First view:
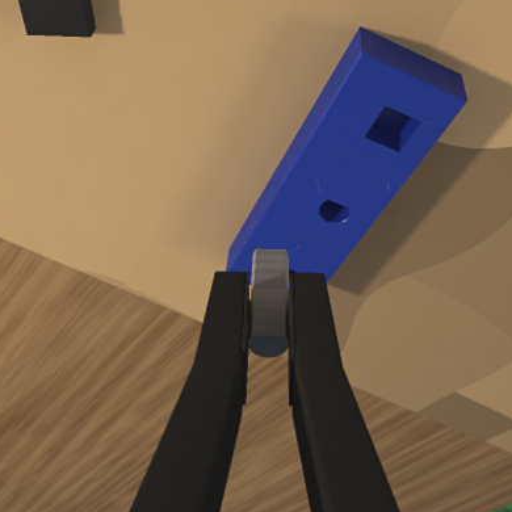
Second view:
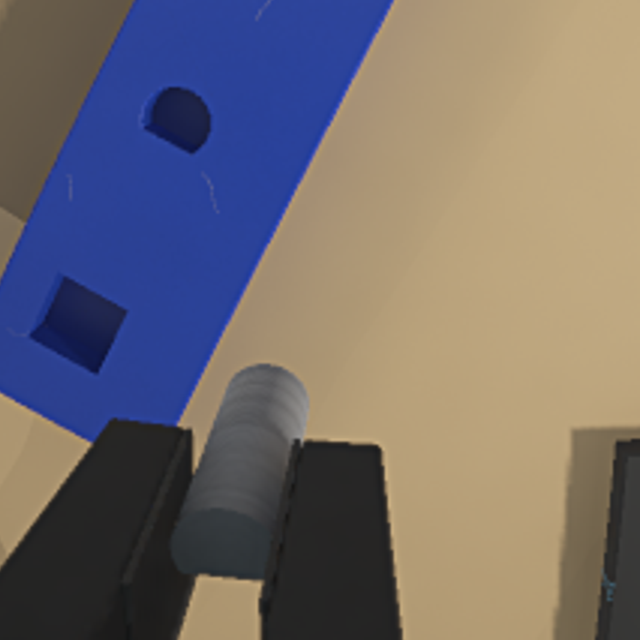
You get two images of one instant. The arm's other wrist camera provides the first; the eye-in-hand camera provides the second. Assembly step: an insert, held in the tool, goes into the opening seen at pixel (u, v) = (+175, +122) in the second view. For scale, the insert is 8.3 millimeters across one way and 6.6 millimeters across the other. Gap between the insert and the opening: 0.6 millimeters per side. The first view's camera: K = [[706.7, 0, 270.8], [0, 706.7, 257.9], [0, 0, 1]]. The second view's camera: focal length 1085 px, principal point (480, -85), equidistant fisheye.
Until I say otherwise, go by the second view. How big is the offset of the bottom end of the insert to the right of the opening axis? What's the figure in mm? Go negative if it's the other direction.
15.3
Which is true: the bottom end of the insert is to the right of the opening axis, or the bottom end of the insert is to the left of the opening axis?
Right
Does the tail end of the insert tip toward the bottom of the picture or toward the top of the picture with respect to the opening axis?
Down
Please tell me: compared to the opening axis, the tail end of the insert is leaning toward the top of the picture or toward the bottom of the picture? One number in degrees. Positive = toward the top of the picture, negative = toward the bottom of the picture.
-5.1
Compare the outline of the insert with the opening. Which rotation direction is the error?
Counterclockwise
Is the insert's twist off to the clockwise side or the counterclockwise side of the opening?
counterclockwise
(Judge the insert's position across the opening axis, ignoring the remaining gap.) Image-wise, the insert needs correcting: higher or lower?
Higher
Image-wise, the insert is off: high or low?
Low
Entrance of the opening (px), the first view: (334, 211)
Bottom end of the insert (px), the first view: (270, 257)
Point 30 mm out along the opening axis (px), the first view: (334, 285)
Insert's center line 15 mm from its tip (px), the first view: (269, 301)
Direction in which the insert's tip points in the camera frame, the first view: [0.02, -0.64, 0.77]
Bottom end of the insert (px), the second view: (267, 401)
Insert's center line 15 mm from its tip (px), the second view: (246, 474)
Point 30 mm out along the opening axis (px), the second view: (130, 150)
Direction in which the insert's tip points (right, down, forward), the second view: [-0.06, 0.00, 1.00]
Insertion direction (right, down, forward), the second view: [-0.11, 0.09, 0.99]
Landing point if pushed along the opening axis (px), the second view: (291, 291)
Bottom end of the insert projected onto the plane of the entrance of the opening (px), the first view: (280, 147)
